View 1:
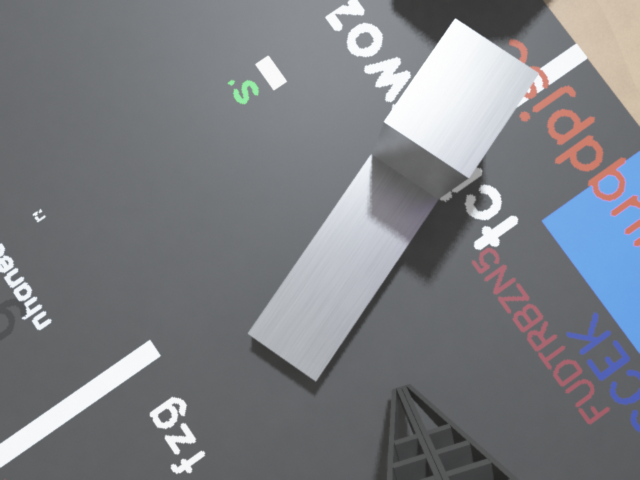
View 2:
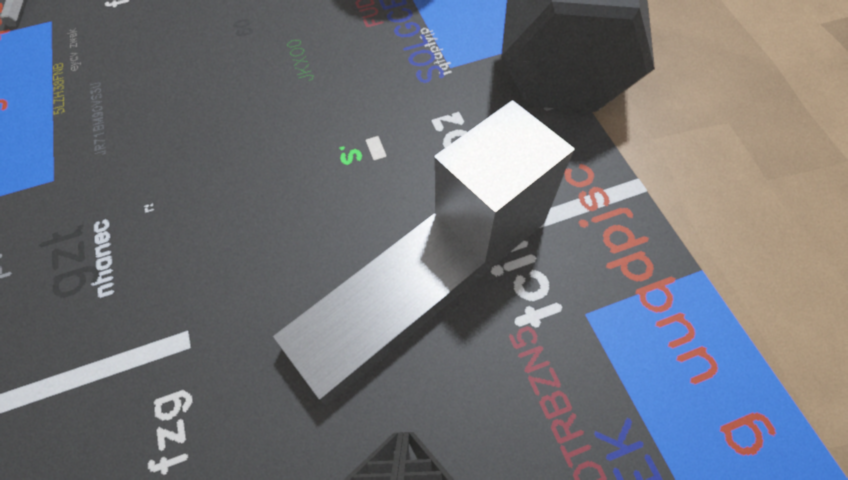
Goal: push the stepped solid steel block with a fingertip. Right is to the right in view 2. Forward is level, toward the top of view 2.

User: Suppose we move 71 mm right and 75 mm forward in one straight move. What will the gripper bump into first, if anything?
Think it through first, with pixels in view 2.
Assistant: Path of the gripper's tip: [403, 438] to [584, 236]
Height above the table: 8 mm to 8 mm
Nothing is in the way.
Answer: Nothing

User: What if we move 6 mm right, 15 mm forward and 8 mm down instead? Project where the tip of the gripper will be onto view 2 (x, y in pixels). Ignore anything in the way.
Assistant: [423, 396]
